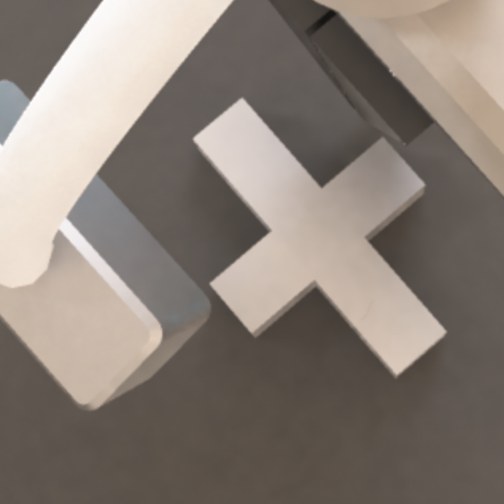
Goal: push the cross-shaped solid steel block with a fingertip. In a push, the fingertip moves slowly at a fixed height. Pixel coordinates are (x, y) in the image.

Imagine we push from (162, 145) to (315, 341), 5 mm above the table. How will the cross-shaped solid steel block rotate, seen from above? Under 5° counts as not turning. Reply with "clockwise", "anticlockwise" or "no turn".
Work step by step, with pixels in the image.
In the image, it goes mostly down.
The center of mass is at (318, 237).
The push's line passes left of the center of mass.
Pushing down, left of the center of mass, turns it counterclockwise.
Answer: anticlockwise
